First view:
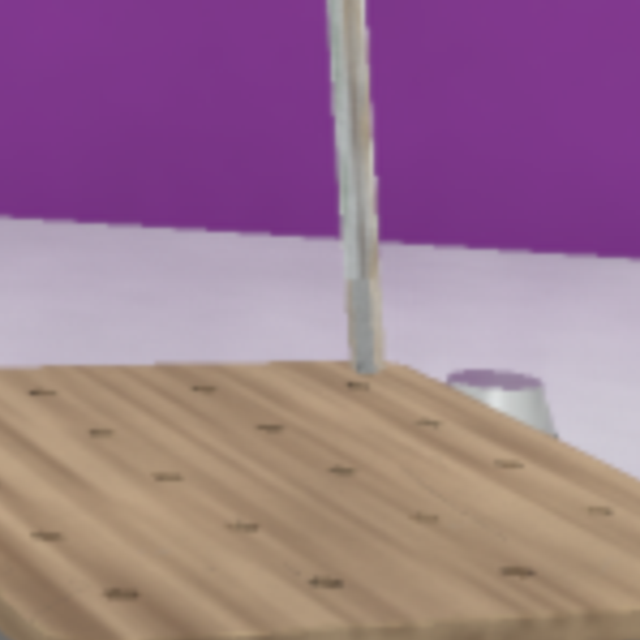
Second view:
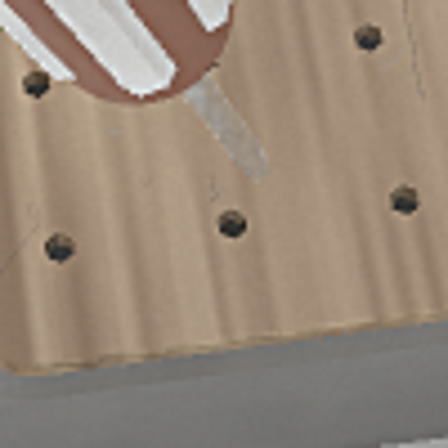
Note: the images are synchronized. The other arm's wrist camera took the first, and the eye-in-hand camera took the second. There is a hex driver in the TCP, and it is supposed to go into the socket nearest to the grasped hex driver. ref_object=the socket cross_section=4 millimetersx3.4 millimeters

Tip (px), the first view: [368, 369]
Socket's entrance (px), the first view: [325, 582]
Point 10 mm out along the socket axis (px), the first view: [331, 485]
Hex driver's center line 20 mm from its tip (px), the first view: [356, 172]
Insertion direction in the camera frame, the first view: [-0.08, 0.94, 0.32]
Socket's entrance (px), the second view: [232, 224]
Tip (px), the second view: [258, 167]
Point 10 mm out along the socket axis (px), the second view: [233, 194]
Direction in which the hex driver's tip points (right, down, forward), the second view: [0.26, 0.34, 0.90]
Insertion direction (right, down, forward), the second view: [0.09, 0.52, 0.85]
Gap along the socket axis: 21.8 mm
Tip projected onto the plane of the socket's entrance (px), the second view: [254, 233]
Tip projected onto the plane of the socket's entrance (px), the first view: [354, 585]
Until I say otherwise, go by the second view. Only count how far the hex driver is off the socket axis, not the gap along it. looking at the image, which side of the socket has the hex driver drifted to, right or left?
right
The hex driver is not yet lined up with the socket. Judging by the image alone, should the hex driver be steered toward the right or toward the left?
Toward the left
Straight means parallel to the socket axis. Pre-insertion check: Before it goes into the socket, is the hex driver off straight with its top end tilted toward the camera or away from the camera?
Its top end is tilted 11° toward the camera.
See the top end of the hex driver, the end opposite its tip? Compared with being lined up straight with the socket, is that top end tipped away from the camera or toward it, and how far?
Toward the camera, 11 degrees.
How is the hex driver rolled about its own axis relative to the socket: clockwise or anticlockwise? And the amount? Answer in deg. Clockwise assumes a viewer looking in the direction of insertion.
Can't tell exactly from this view: somewhere between 12° clockwise and 27° anticlockwise. I'd look again from closer, or from another side.
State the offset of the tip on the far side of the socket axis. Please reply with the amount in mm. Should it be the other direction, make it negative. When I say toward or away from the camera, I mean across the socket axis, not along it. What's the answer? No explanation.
-1.0
